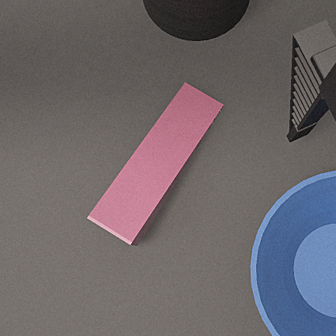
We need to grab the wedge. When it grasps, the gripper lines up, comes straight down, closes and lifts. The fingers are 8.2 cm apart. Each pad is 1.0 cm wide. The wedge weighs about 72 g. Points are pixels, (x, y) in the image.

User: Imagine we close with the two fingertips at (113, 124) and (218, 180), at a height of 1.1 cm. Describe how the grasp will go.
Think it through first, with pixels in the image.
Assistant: Way in: clear.
The fingers overlap it by 1.1 cm from their tips.
Width at the pads: 3.2 cm
Once gripped, the pads press on it head-on.
Weight: about 72 g
Center of mass: (147, 180), 2.3 cm horizontally from the middle of where it's gripped
The pads can hold that.
Answer: It's held firmly, and lifts cleanly.
